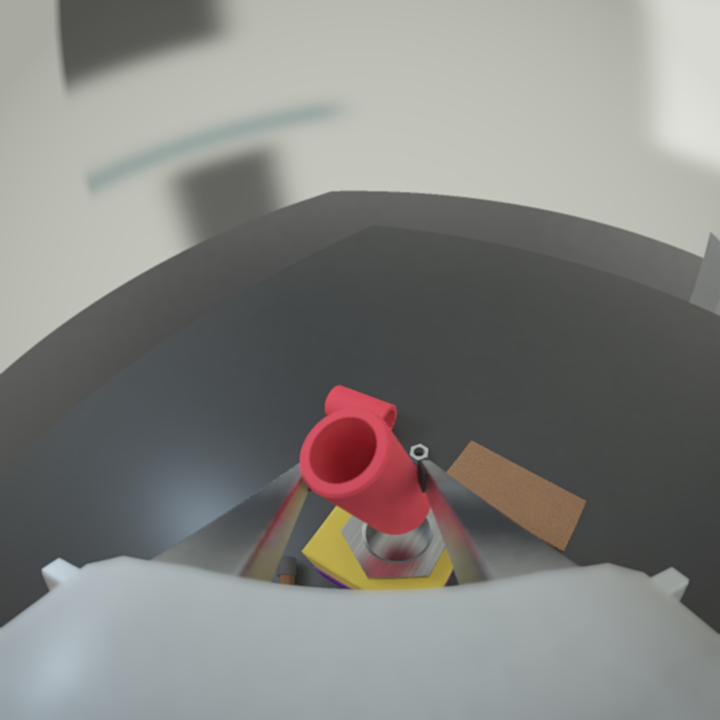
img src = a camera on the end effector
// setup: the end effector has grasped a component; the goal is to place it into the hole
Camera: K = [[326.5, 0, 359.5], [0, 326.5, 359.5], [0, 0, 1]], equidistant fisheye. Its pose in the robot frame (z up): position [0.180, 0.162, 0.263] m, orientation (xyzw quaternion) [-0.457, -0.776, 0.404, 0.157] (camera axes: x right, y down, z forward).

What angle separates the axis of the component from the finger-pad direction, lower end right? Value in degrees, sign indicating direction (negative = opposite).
22
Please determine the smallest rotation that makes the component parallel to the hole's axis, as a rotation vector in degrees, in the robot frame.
[-9, -15, 0]
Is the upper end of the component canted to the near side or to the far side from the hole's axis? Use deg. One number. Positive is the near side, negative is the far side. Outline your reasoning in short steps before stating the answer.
Lower end at (397,501)
50 mm back along its center line: (358,465)
If it were straight, that would be at (392,445)
The difference has a component of 13.0 px to the near side
At about 2.12 px/mm, that's 13.0 / 2.12 = 6.1 mm
Its upper end leans asin(6.1 / 50) = 7° that way, so its lower end points to the far side
Answer: 7
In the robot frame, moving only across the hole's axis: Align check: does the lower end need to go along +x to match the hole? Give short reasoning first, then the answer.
Move right ≈ -1.1 mm, along [-0.55, 0.84, 0.00]
Move to the far side ≈ -2.2 mm, along [-0.84, -0.55, 0.00]
x: -1.1 × -0.55 + -2.2 × -0.84 = 2.5 mm
Answer: yes
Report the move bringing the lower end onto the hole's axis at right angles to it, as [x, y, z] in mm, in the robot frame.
[2.4, 0.3, 0.0]
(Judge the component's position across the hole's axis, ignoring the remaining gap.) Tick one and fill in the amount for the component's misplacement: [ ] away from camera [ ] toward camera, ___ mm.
Away from camera, 2.2 mm
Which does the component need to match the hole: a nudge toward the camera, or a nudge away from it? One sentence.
It needs a nudge toward the camera.
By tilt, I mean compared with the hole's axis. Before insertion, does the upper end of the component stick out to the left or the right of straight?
left
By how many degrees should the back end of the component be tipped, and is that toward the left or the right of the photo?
16°, toward the right.
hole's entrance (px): (397,530)
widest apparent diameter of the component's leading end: 70 px
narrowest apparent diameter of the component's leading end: 62 px
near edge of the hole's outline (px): (400,560)
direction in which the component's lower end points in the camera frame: [0.39, 0.63, 0.67]
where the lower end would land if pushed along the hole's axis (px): (399,526)
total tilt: 17°
